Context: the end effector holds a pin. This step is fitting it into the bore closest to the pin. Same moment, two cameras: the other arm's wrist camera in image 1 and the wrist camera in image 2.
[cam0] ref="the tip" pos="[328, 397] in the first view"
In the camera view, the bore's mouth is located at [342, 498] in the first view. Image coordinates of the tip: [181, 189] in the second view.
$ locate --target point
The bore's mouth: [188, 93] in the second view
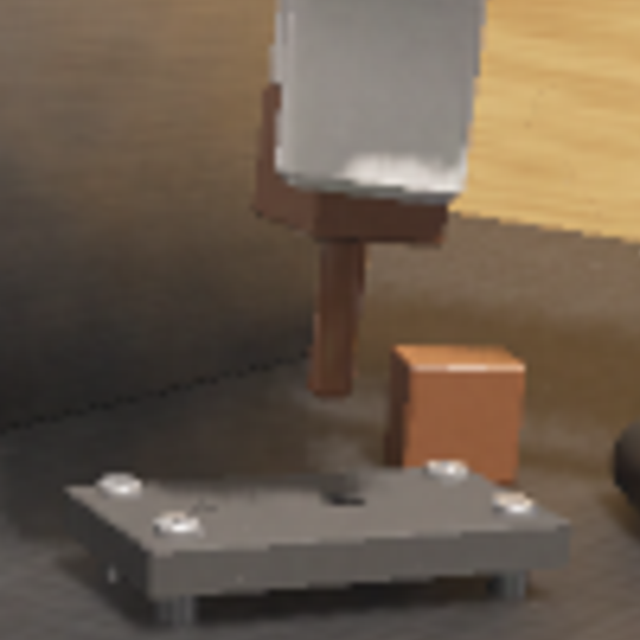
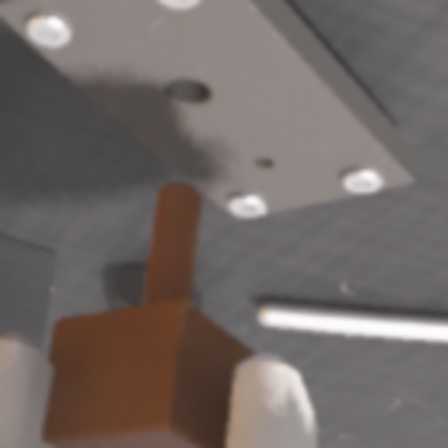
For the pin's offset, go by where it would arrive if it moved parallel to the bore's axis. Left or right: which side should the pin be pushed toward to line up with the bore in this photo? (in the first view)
right

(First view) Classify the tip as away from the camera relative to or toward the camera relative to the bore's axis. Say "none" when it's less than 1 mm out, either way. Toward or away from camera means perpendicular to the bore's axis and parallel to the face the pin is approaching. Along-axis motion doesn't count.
none

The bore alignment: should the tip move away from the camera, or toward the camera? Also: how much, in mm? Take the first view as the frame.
0.2 mm away
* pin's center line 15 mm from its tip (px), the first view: [342, 272]
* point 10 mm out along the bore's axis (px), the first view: [346, 419]
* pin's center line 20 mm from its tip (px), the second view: [162, 338]
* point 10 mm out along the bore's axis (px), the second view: [179, 161]
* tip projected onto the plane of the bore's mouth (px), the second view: [191, 103]
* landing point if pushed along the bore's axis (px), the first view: [323, 497]

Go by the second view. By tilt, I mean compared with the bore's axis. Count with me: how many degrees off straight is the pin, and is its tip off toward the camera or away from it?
3 degrees, away from the camera.

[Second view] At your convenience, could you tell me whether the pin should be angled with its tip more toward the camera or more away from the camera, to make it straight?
Toward
